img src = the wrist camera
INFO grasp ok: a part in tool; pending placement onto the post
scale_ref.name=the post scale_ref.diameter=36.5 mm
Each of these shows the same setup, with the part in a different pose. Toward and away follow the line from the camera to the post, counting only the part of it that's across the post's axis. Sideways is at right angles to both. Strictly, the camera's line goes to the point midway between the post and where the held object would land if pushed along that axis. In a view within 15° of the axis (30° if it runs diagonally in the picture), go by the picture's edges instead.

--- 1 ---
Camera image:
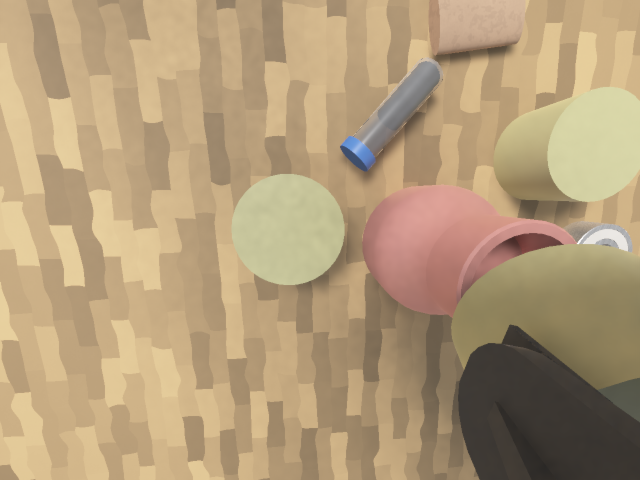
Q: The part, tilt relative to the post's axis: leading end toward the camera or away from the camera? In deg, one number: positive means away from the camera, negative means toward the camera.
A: 6

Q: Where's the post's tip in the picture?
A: (523, 288)

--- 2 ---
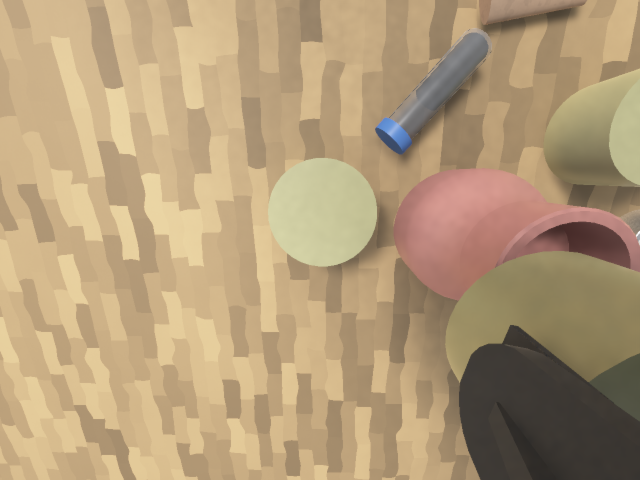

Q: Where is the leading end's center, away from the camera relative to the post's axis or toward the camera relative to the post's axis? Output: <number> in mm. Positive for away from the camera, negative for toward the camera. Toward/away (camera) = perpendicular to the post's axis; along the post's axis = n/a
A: -3.7

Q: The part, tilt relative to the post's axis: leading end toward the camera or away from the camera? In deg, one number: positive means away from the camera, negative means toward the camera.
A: 2

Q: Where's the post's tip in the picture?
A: (567, 279)

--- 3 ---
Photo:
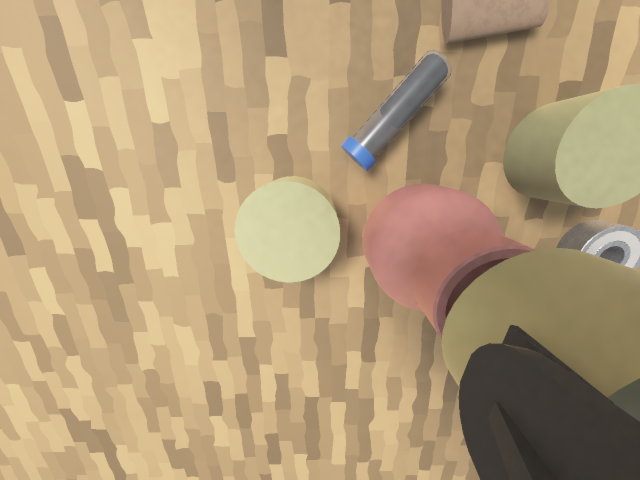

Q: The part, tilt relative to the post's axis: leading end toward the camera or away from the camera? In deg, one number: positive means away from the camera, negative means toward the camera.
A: 0

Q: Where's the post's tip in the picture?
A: (499, 307)

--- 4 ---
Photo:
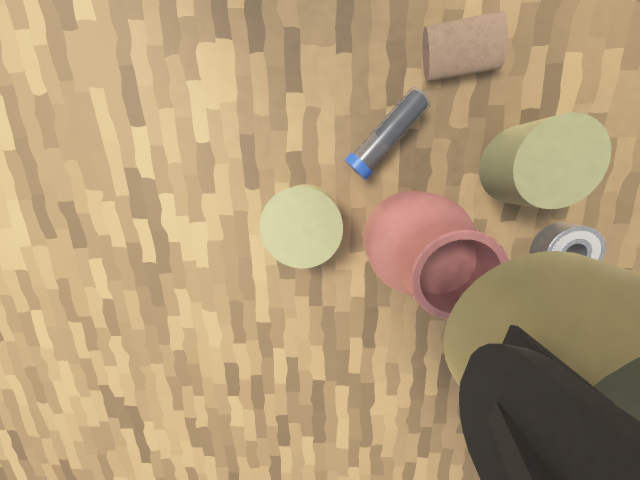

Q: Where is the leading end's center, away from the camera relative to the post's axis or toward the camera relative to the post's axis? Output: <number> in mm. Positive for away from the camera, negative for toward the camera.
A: 0.0

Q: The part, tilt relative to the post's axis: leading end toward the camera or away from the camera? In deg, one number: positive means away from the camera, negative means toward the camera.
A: 0

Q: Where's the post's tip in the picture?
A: (460, 277)

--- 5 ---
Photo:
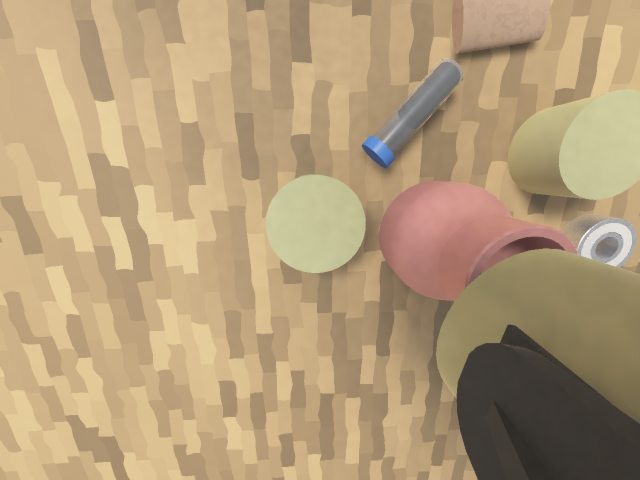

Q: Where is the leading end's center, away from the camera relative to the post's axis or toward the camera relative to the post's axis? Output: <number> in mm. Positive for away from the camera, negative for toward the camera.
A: -12.3

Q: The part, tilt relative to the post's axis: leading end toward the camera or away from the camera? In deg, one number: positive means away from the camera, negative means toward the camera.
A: -6

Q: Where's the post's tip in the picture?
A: (523, 282)

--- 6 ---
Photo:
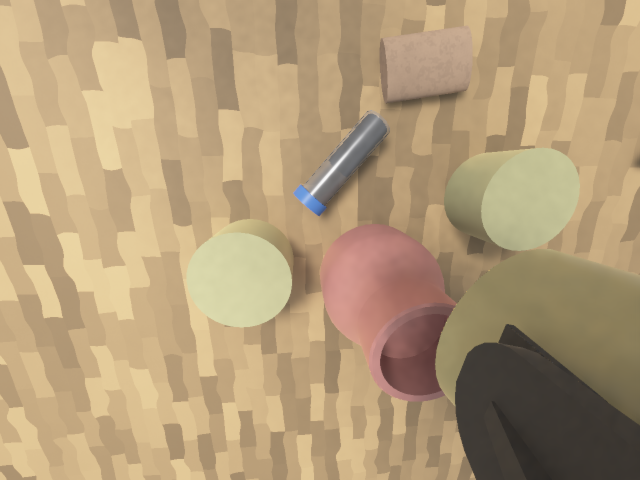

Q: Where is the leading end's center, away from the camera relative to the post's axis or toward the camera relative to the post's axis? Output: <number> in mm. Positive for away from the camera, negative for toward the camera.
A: -5.7

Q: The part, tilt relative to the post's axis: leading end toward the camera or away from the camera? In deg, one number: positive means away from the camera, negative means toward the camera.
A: -9

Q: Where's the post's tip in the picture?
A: (427, 356)

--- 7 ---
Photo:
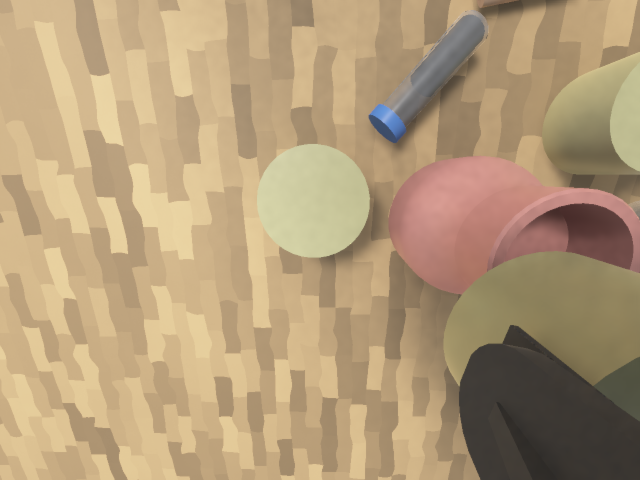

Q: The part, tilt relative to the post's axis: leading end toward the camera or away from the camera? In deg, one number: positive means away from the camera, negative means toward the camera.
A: 0

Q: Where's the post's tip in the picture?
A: (566, 265)

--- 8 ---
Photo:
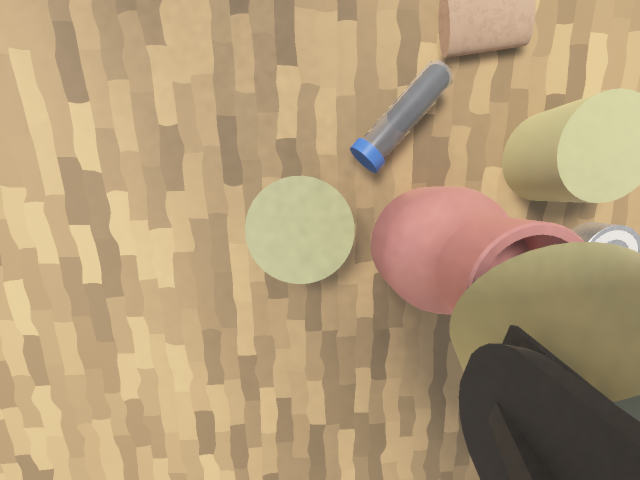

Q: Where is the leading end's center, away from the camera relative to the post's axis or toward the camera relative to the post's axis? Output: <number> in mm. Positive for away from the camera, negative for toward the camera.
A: -3.2

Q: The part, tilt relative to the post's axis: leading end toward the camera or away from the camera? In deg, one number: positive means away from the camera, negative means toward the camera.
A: 2

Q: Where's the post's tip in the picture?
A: (533, 288)
